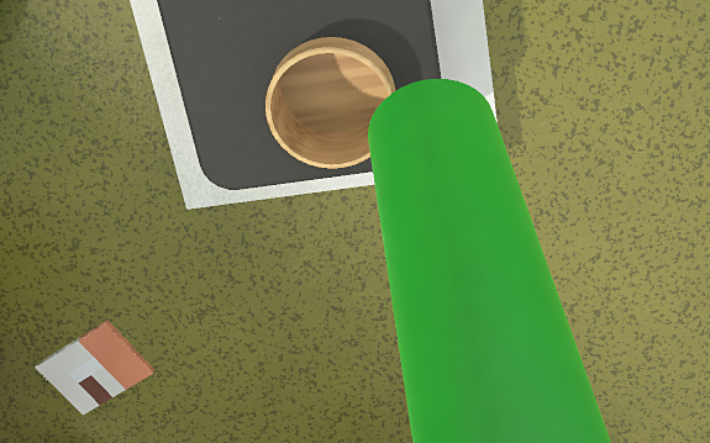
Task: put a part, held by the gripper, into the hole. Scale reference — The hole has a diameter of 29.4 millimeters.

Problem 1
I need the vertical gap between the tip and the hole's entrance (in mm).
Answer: 19
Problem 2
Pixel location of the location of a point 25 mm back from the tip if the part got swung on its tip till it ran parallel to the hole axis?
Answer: (436, 183)
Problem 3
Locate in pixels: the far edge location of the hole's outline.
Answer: (329, 164)
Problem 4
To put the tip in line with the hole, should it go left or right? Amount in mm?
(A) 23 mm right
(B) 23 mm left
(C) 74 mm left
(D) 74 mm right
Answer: B
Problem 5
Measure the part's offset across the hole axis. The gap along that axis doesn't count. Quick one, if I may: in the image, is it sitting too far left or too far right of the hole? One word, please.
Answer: right
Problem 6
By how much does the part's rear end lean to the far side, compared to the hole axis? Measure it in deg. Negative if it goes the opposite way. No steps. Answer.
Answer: 15
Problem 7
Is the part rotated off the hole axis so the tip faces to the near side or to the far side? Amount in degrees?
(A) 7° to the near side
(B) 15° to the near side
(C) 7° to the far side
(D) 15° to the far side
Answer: B
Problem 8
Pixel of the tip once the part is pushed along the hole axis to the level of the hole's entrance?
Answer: (427, 98)
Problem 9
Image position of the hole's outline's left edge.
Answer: (270, 107)
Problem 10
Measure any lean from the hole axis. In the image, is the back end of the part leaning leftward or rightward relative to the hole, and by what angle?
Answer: Rightward, 7°
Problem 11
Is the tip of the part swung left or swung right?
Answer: It's swung left.
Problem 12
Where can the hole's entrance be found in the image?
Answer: (330, 110)
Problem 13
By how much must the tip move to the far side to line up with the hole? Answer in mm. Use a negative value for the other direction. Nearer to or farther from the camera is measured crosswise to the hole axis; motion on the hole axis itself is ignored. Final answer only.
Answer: 4
